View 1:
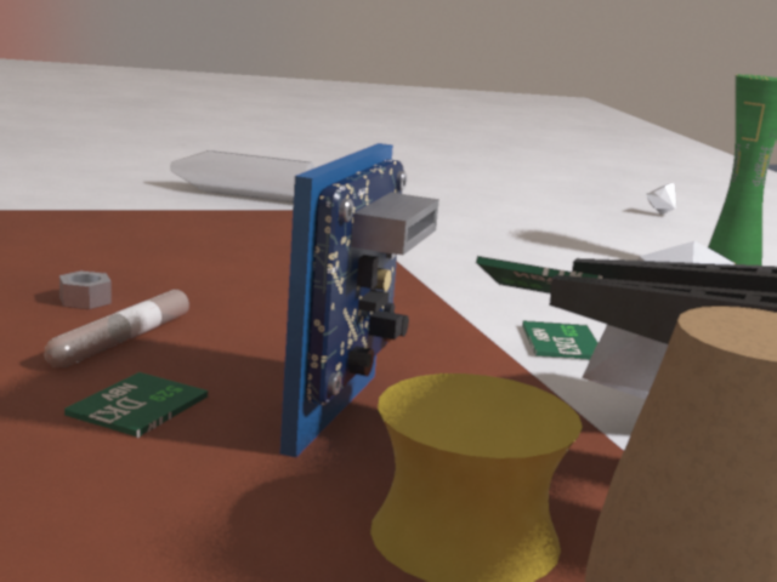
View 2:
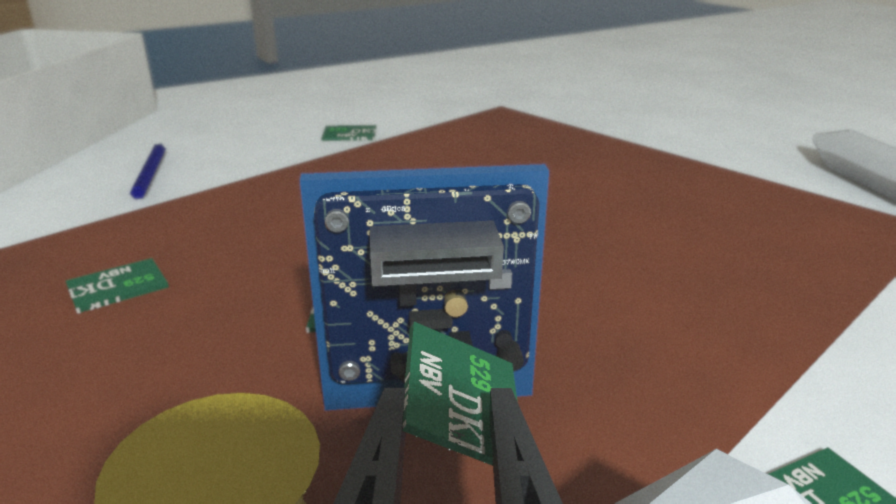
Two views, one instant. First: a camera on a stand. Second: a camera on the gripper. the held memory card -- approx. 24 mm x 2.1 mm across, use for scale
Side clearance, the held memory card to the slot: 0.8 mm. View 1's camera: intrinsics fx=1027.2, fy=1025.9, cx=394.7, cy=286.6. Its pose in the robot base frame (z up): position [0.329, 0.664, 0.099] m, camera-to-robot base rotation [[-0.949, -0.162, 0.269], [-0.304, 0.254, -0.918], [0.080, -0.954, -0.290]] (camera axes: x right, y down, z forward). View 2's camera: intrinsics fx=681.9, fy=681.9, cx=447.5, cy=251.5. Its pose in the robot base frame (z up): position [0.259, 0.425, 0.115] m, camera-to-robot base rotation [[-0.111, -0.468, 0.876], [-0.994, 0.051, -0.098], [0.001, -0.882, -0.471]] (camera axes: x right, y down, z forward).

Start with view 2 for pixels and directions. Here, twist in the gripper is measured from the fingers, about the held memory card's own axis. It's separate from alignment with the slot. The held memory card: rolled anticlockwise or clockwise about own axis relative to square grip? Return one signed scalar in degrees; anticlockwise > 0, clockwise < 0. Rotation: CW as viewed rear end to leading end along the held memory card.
-27.1
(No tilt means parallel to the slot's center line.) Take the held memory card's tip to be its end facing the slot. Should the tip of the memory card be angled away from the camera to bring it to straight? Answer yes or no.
no
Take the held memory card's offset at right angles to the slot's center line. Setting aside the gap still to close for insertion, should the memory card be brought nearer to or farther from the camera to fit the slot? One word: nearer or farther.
nearer
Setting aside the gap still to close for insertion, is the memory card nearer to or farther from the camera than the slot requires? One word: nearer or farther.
farther
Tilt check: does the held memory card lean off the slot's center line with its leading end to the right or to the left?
Right
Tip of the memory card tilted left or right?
Right
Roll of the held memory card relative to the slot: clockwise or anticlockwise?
Clockwise
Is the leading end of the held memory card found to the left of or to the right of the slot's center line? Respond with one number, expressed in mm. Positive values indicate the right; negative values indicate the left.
2
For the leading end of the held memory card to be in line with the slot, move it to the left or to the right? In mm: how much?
2 mm left
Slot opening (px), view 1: (422, 226)
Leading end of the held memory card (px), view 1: (487, 270)
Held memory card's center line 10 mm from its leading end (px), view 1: (524, 277)
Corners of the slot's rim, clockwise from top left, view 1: (408, 229), (435, 210), (434, 223), (407, 243)
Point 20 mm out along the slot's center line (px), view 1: (497, 237)
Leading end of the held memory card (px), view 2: (461, 345)
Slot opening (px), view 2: (437, 266)
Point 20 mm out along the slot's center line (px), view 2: (447, 313)
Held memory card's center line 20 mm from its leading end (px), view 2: (463, 406)
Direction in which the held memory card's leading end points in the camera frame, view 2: [0.00, -0.45, 0.89]
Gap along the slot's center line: 18 mm
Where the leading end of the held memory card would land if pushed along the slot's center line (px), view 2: (452, 301)
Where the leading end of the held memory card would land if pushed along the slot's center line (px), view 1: (422, 260)
